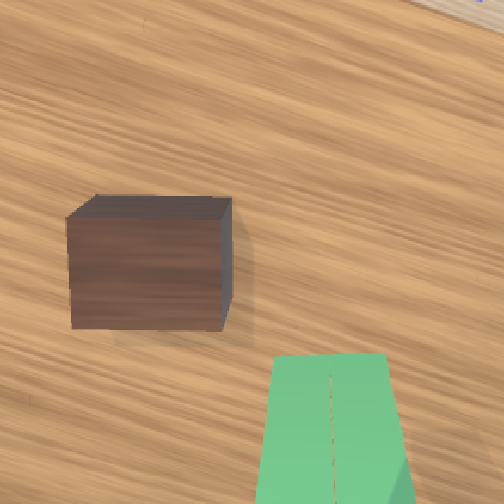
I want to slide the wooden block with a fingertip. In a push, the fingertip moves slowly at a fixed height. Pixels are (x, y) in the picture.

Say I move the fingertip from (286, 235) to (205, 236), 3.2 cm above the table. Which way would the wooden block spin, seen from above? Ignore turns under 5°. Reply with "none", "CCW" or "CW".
CCW
